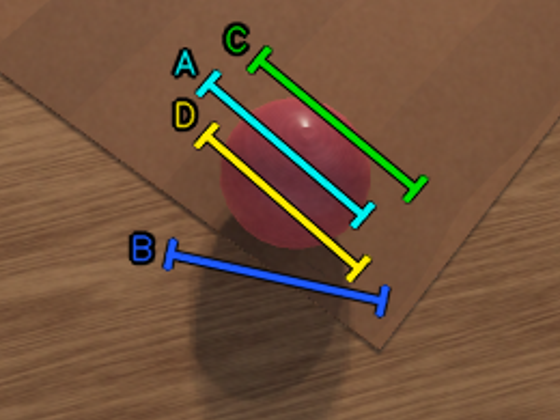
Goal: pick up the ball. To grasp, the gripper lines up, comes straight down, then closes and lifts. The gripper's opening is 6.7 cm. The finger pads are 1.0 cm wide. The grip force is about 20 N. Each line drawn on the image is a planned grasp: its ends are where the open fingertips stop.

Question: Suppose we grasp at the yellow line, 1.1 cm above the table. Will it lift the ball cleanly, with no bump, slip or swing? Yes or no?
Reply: Yes
